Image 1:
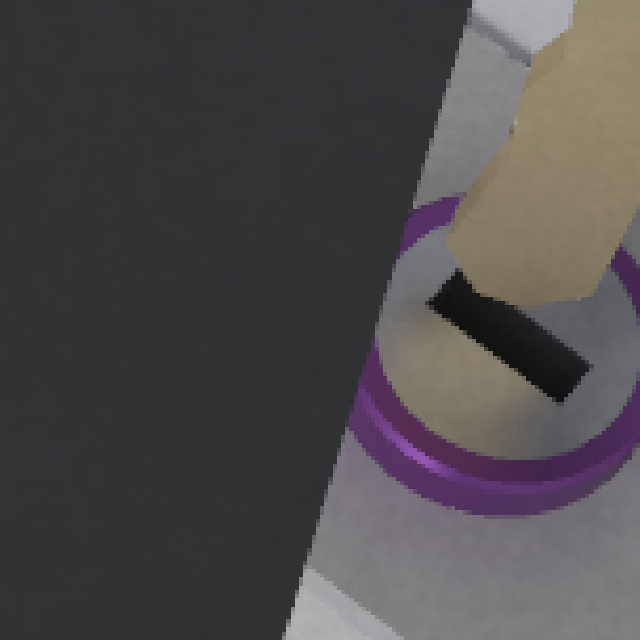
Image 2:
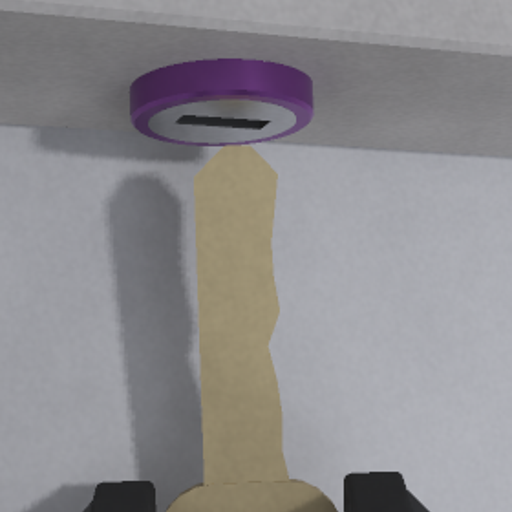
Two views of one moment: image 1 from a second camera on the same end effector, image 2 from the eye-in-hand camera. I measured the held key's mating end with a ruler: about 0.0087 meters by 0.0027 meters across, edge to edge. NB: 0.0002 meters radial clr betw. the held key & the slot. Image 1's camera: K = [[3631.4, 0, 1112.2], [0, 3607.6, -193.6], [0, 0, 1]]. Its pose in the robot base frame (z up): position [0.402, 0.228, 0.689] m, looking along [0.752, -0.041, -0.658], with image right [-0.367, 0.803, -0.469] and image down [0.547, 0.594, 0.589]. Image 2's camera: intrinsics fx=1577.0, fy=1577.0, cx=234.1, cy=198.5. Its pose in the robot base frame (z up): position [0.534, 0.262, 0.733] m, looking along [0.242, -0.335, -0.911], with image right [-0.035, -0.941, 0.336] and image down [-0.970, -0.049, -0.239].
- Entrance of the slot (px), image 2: (222, 122)
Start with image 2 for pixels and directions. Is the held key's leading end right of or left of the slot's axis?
Right
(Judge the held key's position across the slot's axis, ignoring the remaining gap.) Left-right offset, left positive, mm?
-1.3 mm
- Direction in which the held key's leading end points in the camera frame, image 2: [-0.04, -1.00, 0.08]
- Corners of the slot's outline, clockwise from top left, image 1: (460, 265), (593, 365), (560, 406), (425, 304)
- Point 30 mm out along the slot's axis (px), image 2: (233, 425)
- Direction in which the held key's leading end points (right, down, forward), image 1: [-0.39, 0.66, 0.64]
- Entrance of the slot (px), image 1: (509, 335)
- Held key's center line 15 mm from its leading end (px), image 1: (586, 115)
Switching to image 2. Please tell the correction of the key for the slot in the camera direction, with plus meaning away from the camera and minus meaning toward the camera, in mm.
-1.9 mm
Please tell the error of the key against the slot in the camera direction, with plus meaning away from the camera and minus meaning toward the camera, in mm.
+1.9 mm
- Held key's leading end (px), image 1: (505, 281)
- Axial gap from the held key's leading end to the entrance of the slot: 2.1 mm
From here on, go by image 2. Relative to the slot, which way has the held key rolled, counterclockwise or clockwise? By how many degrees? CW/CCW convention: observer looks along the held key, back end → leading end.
20 degrees counterclockwise
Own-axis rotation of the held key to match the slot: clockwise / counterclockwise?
Clockwise
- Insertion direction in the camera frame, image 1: [-0.37, 0.55, 0.75]
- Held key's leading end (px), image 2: (236, 147)
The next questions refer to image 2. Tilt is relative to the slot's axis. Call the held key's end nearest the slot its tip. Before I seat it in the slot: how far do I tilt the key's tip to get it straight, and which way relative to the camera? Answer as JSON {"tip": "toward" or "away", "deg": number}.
{"tip": "away", "deg": 9}
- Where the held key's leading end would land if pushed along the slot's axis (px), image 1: (496, 298)
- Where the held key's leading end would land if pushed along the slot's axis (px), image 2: (235, 126)
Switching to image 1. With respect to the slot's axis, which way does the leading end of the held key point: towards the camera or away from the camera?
Towards
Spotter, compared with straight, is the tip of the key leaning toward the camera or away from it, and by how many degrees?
Toward the camera, 9°
